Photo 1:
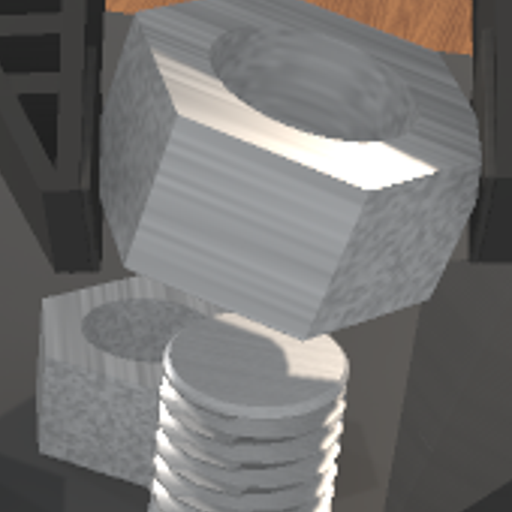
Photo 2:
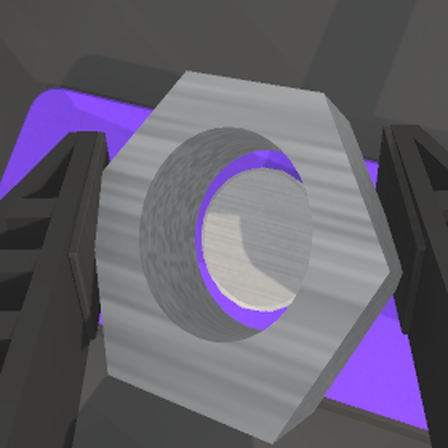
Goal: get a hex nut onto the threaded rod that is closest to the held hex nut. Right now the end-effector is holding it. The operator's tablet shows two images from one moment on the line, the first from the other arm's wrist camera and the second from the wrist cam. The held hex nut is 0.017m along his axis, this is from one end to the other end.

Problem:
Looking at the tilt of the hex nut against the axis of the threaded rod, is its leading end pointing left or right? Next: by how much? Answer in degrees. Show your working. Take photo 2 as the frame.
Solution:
Leading end at (266, 233)
10 mm back along its center line: (242, 229)
If it were straight, that would be at (261, 230)
The difference has a component of 19.2 px left
At about 8.21 px/mm, that's 19.2 / 8.21 = 2.3 mm
Its tail end leans asin(2.3 / 10) = 13° that way, so its leading end points right
=> Right, 13 degrees
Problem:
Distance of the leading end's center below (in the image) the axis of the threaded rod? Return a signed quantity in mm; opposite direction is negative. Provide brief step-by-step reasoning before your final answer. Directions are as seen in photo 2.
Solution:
Leading end at (266, 233), threaded rod at (261, 235)
Gap along the axis ≈ 14.7 mm
Pushed straight on, it lands at (272, 237)
Its miss has a component of 2.1 px down in the image
Scale that way ≈ 7.49 px/mm
Offset = 2.1 / 7.49 = 0.3 mm
=> 0.3
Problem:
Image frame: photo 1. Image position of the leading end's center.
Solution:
(254, 231)
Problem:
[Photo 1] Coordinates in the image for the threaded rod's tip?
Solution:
(256, 357)
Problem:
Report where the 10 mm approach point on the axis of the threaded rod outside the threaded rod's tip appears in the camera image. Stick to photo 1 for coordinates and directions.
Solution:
(266, 274)
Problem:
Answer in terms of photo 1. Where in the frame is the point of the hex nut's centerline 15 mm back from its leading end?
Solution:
(307, 100)
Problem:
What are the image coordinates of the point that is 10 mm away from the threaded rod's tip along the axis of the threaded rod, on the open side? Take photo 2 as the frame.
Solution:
(256, 232)
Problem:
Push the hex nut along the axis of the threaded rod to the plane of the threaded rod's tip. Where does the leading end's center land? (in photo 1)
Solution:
(240, 355)
